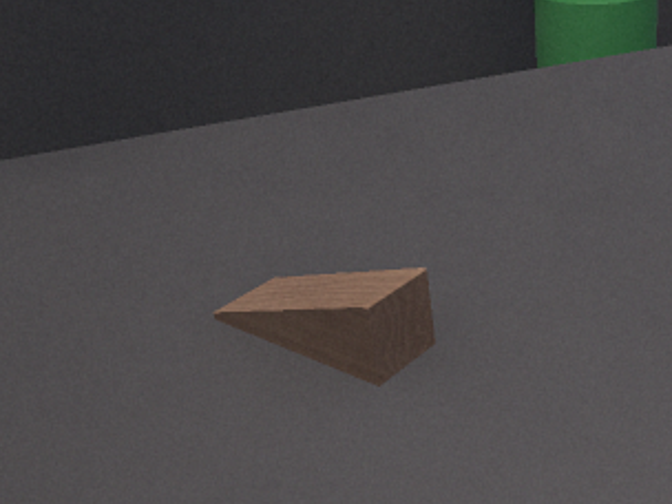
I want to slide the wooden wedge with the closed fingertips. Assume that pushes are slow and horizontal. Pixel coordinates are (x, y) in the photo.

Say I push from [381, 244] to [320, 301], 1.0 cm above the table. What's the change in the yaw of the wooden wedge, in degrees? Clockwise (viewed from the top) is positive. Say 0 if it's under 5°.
-20
